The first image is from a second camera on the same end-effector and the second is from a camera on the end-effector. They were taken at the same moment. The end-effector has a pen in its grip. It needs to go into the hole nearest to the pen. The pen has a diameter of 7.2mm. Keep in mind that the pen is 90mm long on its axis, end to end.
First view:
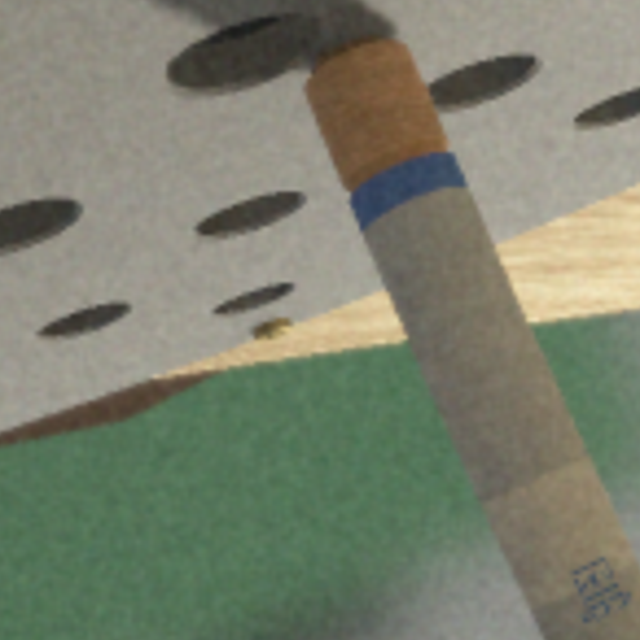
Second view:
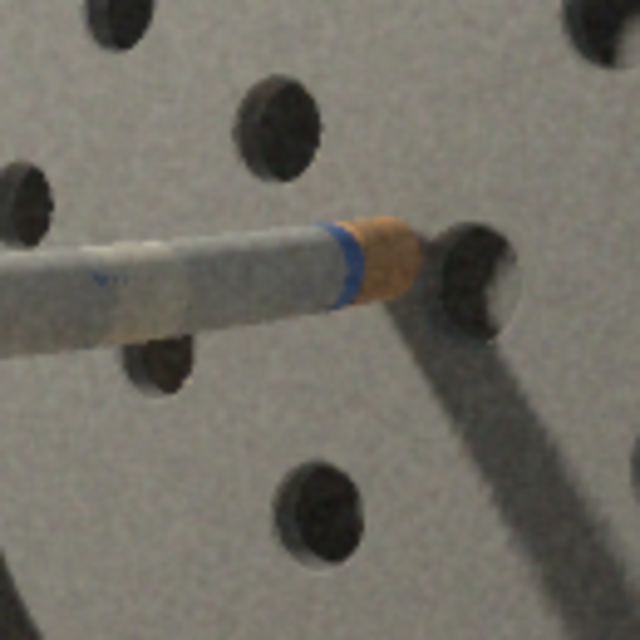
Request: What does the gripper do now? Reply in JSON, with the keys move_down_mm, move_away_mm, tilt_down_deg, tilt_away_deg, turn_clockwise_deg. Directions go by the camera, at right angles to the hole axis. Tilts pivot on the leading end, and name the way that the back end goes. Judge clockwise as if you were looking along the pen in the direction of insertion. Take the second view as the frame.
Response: {"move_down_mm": 3.1, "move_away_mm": -7.3, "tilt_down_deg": -3, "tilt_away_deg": -3, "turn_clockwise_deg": 0}
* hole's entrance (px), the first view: x=245, y=57
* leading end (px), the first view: x=351, y=56
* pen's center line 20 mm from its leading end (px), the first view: x=470, y=338
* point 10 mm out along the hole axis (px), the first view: x=292, y=208
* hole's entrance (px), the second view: x=468, y=285
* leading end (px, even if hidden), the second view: x=393, y=257
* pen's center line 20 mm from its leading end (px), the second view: x=241, y=279
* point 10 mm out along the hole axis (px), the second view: x=406, y=294
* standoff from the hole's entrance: 0.3 mm
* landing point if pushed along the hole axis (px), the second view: x=395, y=257
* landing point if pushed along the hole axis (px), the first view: x=349, y=51

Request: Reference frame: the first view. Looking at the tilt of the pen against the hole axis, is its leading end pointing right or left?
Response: left

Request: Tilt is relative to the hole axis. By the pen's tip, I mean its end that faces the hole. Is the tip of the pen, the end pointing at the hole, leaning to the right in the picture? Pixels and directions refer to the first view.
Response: No
